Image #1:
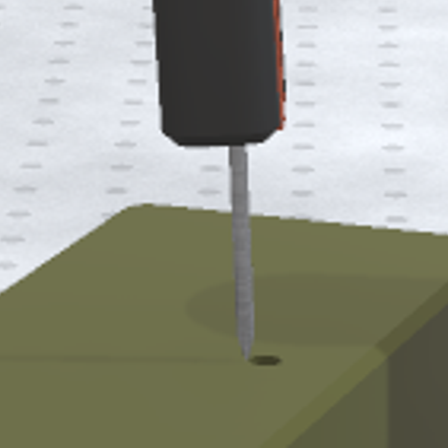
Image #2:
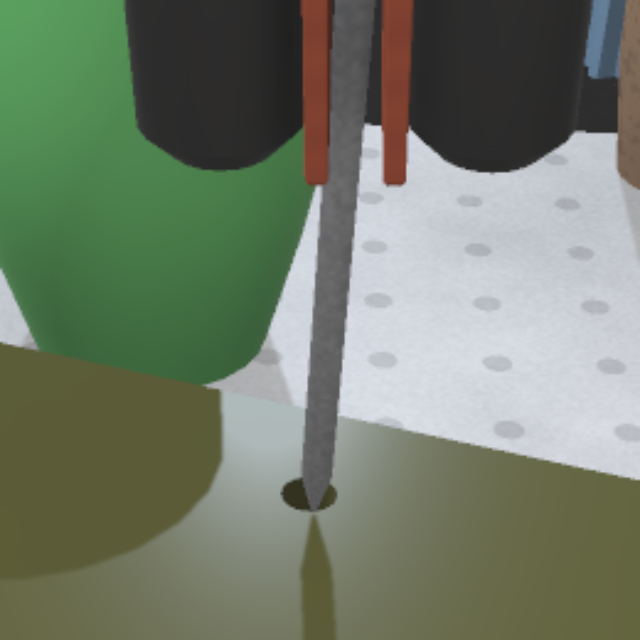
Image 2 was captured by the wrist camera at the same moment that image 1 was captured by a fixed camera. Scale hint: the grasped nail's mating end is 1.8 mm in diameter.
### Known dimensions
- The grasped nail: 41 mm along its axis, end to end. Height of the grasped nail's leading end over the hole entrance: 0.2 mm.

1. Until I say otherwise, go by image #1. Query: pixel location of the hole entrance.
(265, 360)
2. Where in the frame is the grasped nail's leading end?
(246, 359)
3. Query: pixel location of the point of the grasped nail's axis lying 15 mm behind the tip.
(240, 219)
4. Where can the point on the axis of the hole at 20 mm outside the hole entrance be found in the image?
(264, 172)
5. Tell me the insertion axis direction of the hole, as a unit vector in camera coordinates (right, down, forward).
[0.02, 0.99, 0.15]
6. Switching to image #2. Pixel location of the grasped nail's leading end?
(313, 511)
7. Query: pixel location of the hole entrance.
(309, 494)
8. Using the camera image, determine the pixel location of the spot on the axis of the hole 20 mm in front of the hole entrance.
(321, 183)
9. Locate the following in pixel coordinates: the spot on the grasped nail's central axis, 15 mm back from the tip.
(331, 291)
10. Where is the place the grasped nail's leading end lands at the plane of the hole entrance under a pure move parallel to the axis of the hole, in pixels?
(313, 513)
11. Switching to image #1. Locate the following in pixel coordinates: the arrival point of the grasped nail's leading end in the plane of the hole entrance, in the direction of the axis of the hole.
(246, 361)
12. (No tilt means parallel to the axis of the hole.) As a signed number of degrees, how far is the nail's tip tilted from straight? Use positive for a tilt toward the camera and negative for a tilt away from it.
-2°
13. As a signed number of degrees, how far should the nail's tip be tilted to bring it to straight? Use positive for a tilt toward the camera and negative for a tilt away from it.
+2°
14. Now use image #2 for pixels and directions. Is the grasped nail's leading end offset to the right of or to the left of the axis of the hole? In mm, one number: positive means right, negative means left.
+0.3
